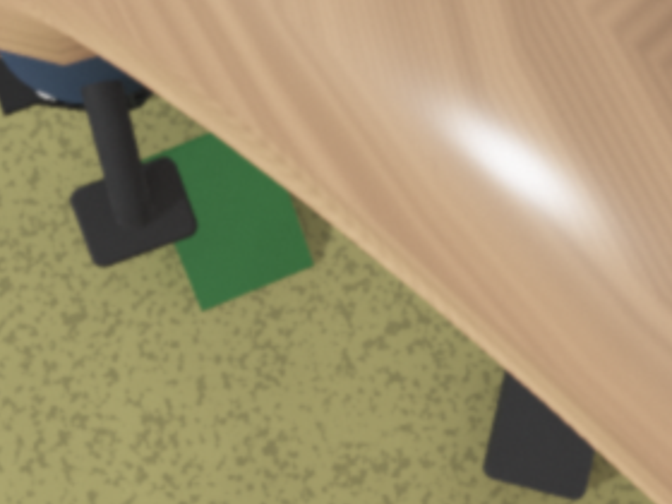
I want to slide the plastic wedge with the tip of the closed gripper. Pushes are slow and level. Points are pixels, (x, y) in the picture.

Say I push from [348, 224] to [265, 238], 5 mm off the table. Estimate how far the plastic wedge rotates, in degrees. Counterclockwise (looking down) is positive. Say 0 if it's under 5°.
-20
